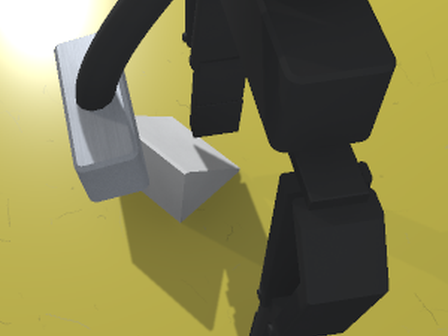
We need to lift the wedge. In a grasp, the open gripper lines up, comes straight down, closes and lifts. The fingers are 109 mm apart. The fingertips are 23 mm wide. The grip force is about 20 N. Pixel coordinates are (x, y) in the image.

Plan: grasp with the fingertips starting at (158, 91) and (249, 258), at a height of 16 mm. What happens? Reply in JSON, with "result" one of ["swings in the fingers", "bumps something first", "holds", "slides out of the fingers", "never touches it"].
{"result": "holds"}
